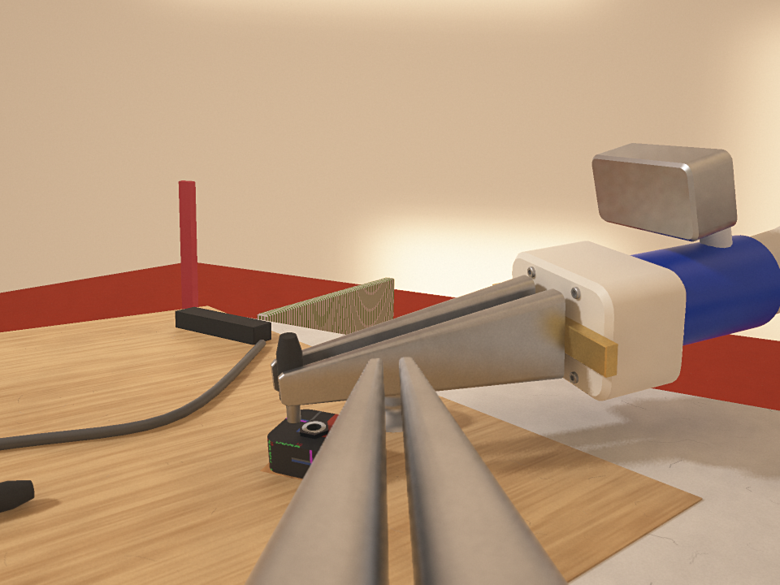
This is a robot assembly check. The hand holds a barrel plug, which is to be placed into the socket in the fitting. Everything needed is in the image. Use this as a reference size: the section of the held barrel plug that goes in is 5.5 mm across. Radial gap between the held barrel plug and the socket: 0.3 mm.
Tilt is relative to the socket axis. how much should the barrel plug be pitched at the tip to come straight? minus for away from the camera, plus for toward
+2°

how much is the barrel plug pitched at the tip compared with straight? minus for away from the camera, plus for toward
-2°

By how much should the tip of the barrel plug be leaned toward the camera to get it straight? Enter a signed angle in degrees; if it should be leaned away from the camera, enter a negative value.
2°

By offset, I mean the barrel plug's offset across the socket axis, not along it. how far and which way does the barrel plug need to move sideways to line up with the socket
8 mm right

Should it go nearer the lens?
No
